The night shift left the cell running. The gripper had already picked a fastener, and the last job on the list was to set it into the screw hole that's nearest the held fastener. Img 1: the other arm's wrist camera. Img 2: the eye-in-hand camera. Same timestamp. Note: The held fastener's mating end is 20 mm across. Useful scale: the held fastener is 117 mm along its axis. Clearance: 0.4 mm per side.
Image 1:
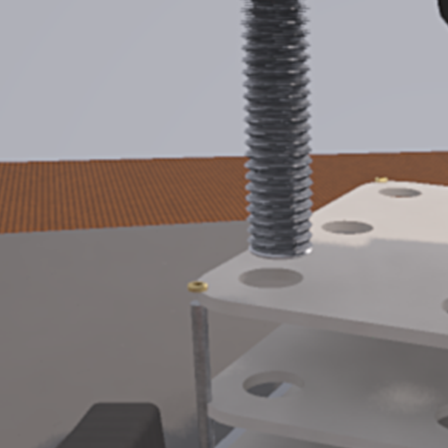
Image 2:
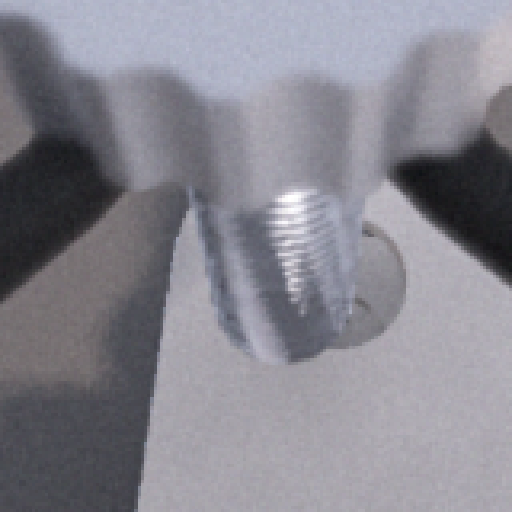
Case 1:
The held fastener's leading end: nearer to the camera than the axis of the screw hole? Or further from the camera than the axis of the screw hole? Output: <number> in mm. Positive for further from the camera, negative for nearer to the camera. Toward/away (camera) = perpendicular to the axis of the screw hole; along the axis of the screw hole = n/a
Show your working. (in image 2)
Image 2: lower end at [283, 296], screw hole at [336, 279]
Image 1: lower end at [280, 250], screw hole at [271, 277]
Let g be the gap along the axis, d the offset away from image 2's camera, and s the offset to the right in image 2
s ≈ -7.5 mm
In image 2 it looks -3.3 mm out along the axis: 0.31 g + 0.95 d + 0.06 s = -3.3
In image 1 it looks 8.3 mm out along the axis: 0.95 g + 0.14 d + 0.29 s = 8.3
Solving: g = 12.0 mm, d = -6.9 mm
=> -6.9
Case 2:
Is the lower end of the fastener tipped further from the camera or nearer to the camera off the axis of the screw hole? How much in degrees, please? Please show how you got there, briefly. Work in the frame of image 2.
Lower end at [283, 296]
50 mm back along its center line: [275, 159]
If it were straight, that would be at [285, 157]
The difference has a component of 2.5 px nearer to the camera
At about 8.65 px/mm, that's 2.5 / 8.65 = 0.3 mm
Its top leans asin(0.3 / 50) = 0° that way
=> 0°
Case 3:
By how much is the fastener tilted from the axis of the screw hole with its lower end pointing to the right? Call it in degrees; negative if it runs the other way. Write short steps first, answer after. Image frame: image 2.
Lower end at [283, 296]
50 mm back along its center line: [275, 159]
If it were straight, that would be at [285, 157]
The difference has a component of 9.2 px to the left
At about 9.31 px/mm, that's 9.2 / 9.31 = 1.0 mm
Its top leans asin(1.0 / 50) = 1° that way, so its lower end points to the right
=> 1
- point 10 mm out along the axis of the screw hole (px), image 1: [270, 248]
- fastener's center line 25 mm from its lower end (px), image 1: [278, 170]
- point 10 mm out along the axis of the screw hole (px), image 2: [339, 257]
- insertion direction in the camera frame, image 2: [0.01, 0.49, 0.87]
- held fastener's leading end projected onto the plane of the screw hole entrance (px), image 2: [283, 320]
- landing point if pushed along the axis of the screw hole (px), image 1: [281, 287]
